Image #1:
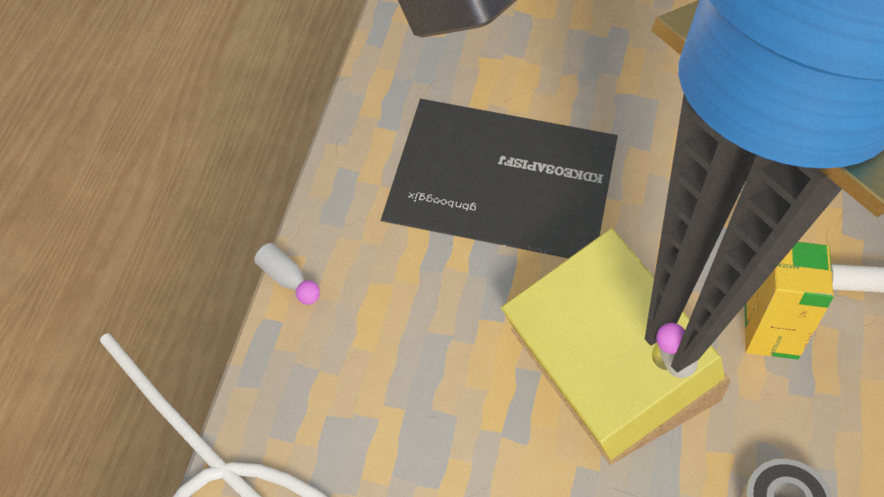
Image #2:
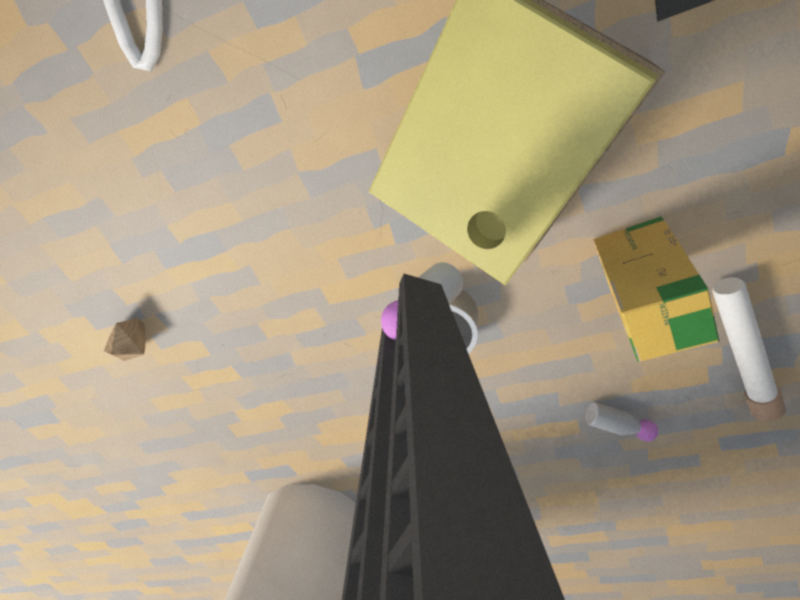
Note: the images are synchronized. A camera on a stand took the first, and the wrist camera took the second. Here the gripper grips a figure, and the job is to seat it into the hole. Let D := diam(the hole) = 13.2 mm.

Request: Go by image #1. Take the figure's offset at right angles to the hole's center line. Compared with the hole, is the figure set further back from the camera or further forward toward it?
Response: Further forward
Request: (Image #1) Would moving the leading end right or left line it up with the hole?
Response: Left
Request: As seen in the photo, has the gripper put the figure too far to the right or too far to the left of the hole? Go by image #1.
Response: It has put it too far to the right.
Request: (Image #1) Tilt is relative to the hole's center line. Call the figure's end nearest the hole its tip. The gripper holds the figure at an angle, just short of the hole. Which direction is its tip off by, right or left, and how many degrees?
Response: Right, 2.0 degrees
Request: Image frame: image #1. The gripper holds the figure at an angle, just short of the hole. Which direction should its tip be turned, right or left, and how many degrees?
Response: Left, 2.0 degrees
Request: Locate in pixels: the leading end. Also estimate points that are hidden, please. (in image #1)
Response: [681, 362]
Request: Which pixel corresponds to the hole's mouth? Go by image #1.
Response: [668, 354]
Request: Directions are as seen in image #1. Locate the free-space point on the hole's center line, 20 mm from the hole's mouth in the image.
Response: [663, 338]
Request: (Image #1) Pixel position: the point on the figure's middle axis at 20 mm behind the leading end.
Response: [675, 346]
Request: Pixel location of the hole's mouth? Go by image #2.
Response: [486, 230]
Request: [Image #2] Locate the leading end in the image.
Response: [445, 280]
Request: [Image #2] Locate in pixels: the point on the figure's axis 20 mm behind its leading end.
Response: [418, 304]
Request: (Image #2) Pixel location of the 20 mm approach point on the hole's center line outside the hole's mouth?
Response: [467, 249]
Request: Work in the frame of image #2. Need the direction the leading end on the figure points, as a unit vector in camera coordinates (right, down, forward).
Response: [0.46, -0.39, 0.80]
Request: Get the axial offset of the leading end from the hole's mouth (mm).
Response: 20.8
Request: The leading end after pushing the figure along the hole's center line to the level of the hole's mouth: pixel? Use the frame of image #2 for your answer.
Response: [466, 257]
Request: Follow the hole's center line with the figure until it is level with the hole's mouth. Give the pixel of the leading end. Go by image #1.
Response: [686, 379]
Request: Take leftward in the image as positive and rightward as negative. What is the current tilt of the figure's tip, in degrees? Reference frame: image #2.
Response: -2.2°
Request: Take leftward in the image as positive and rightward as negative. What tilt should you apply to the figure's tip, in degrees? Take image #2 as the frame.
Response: 2.2°
